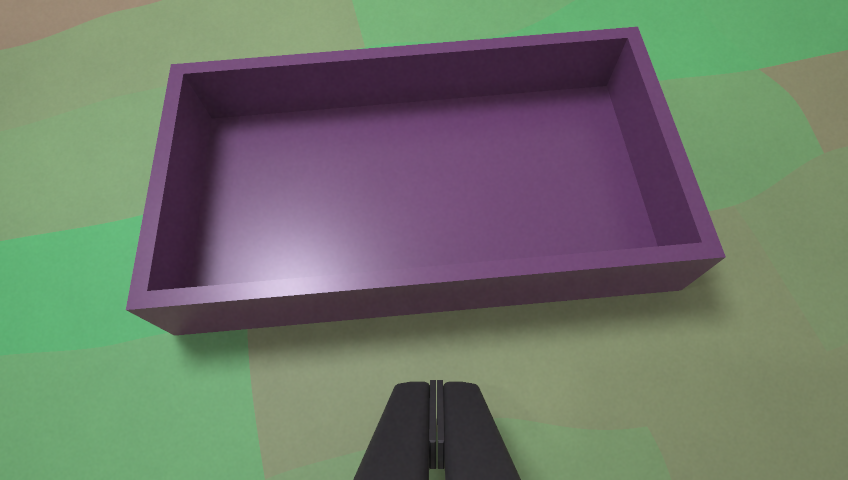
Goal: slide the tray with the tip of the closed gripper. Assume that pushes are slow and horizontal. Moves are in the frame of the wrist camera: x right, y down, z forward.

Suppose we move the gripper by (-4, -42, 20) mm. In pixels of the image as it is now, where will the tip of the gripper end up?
(420, 205)

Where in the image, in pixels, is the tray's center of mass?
(417, 181)

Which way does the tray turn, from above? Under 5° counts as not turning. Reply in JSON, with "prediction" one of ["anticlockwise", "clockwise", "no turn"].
{"prediction": "no turn"}

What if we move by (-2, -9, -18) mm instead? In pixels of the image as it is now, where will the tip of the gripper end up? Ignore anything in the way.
(429, 371)

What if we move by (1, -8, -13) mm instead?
(444, 370)
